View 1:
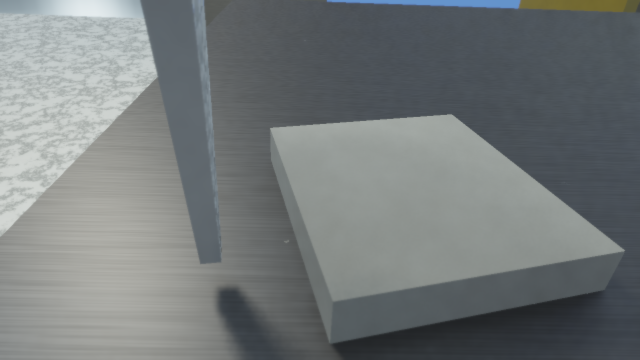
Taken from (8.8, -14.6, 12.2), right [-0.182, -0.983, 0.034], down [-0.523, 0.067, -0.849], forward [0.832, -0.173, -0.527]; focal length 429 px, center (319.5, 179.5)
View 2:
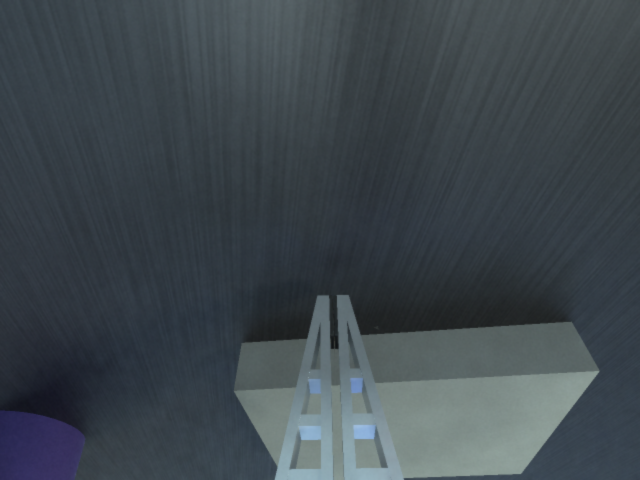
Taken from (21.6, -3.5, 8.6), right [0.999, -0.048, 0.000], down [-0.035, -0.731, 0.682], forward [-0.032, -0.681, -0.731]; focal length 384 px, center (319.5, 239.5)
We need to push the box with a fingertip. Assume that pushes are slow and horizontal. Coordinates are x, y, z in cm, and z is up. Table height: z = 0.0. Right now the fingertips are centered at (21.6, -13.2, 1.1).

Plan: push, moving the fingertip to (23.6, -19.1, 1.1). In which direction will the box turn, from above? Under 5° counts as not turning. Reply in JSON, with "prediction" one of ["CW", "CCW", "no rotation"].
{"prediction": "no rotation"}

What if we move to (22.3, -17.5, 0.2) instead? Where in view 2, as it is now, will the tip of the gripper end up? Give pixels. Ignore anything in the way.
(351, 352)

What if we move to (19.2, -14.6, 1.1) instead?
(264, 331)
